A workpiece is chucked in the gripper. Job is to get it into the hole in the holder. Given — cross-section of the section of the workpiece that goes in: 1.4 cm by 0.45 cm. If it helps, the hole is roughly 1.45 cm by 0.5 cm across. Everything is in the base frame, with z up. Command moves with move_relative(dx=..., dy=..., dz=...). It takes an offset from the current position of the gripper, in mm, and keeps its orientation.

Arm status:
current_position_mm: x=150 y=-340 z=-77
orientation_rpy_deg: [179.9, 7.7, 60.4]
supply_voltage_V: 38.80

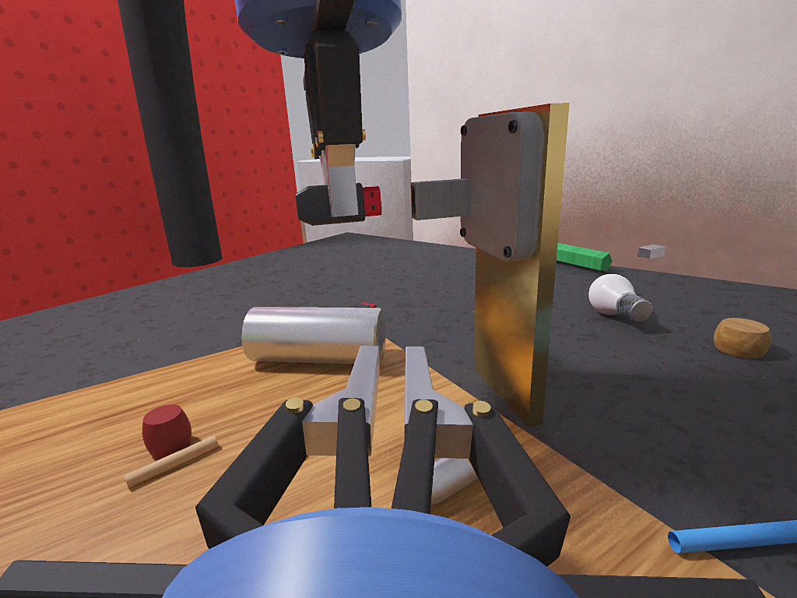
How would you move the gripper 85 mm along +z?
move_relative(dx=0, dy=0, dz=85)

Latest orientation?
[179.9, 7.7, 60.4]
